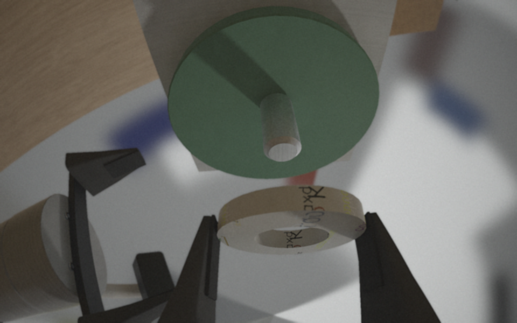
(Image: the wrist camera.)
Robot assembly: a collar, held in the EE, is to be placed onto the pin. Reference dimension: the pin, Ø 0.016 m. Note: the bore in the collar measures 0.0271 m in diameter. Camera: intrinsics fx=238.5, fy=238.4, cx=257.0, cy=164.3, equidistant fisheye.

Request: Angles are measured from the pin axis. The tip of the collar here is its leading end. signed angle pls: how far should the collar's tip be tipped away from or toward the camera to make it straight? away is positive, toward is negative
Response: +2°
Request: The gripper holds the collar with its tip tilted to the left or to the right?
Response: The tip is tilted to the right.
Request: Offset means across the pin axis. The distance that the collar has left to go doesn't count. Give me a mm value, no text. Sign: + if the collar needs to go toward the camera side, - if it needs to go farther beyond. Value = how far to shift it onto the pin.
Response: 5.8
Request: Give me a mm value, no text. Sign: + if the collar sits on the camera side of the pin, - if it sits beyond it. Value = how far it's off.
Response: -5.8
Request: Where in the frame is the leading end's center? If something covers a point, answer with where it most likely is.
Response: (291, 219)
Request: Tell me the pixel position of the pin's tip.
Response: (283, 152)
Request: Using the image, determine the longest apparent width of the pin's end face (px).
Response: 29 px
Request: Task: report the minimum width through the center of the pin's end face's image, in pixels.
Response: 18 px
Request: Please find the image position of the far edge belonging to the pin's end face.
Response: (284, 161)
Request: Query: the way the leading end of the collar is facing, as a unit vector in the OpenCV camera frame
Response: [0.01, -0.83, 0.56]
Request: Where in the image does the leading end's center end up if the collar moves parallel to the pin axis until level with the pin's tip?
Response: (283, 161)
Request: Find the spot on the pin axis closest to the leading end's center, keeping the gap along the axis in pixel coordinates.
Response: (291, 212)
